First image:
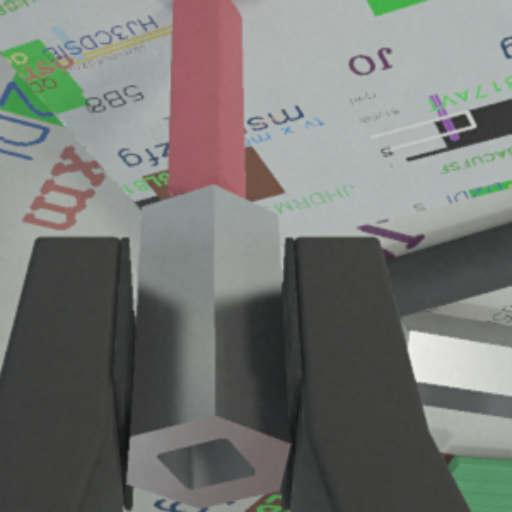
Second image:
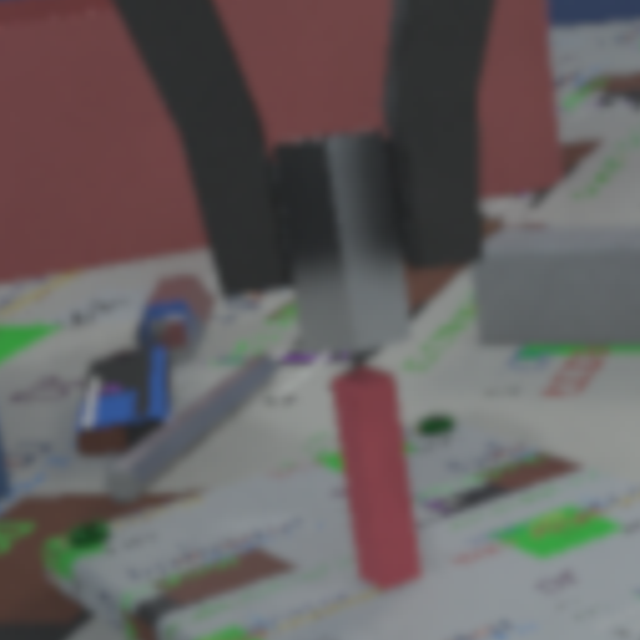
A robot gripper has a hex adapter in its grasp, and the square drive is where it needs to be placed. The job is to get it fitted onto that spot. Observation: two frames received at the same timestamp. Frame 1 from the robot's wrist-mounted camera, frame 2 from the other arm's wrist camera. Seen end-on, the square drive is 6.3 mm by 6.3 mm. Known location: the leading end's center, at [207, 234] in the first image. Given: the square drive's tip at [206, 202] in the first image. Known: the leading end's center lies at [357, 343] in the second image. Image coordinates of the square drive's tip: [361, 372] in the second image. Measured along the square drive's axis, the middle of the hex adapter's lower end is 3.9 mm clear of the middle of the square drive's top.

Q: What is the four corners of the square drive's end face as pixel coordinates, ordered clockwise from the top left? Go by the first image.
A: [172, 195], [219, 182], [240, 209], [194, 221]
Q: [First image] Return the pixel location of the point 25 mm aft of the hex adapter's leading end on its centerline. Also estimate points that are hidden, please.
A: [207, 457]
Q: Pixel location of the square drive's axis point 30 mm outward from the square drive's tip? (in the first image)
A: [205, 485]
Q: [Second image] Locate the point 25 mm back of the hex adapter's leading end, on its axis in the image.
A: [329, 141]
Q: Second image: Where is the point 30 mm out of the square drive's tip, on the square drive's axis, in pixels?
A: [328, 133]
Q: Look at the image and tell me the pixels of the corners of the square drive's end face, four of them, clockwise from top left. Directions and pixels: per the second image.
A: [333, 374], [369, 364], [390, 371], [354, 381]
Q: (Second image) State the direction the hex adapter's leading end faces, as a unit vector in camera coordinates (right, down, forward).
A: [0.13, 0.98, 0.18]
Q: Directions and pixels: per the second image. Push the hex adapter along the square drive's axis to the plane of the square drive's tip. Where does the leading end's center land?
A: [362, 372]
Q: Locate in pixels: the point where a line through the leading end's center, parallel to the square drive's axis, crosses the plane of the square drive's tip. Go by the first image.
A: [207, 202]
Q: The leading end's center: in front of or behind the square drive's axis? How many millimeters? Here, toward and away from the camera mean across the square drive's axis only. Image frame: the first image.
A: 0 mm
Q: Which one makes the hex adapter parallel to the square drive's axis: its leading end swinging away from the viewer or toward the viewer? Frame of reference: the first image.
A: Toward
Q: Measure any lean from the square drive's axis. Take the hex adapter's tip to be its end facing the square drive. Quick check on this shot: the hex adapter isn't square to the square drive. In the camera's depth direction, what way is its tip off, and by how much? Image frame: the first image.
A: Away from the camera, 6°
